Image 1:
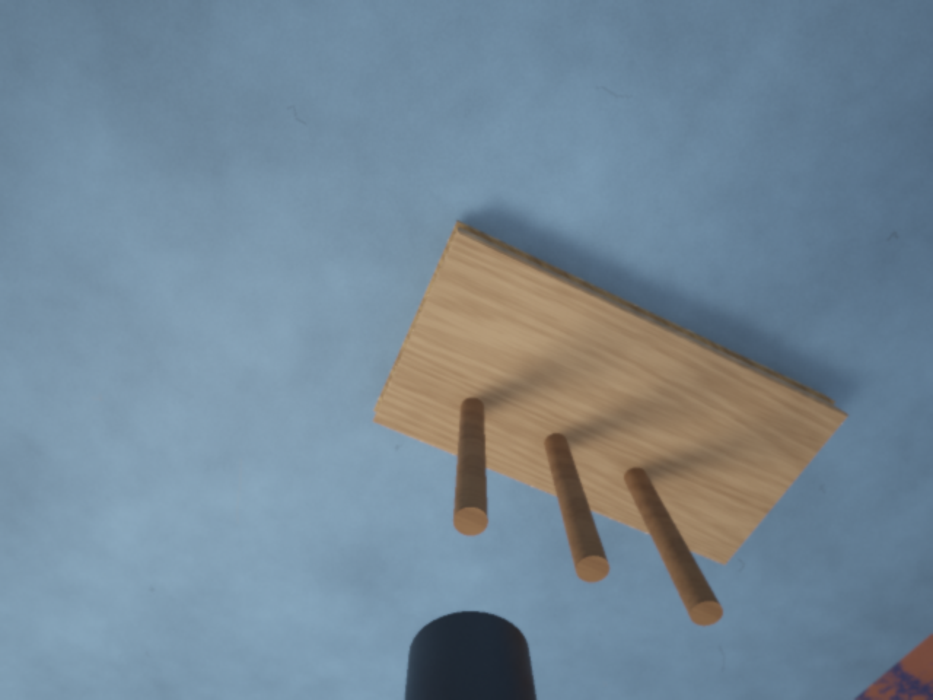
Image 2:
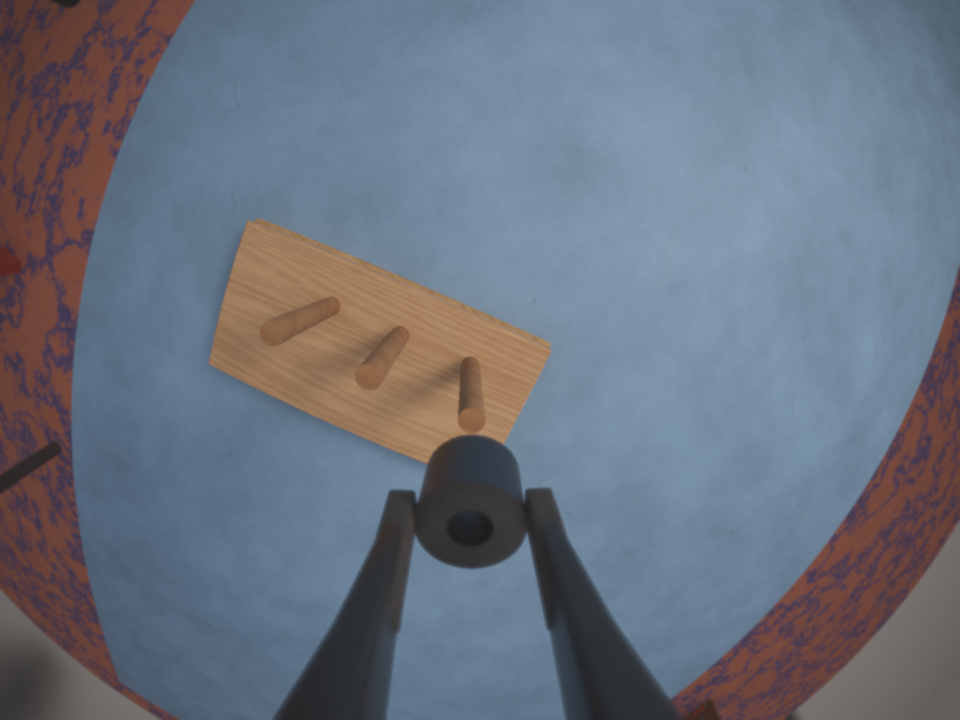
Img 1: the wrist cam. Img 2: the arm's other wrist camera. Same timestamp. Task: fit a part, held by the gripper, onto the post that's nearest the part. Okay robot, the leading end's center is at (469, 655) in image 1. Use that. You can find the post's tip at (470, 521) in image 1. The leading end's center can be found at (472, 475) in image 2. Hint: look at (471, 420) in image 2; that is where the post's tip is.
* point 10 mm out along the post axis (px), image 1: (470, 550)
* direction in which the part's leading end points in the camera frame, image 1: [-0.02, -0.35, 0.94]
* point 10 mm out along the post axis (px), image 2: (472, 434)
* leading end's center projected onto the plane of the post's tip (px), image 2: (471, 417)
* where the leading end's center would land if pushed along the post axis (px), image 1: (470, 525)
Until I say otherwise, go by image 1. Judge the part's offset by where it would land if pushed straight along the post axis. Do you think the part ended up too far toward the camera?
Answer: No
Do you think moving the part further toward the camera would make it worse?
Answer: No
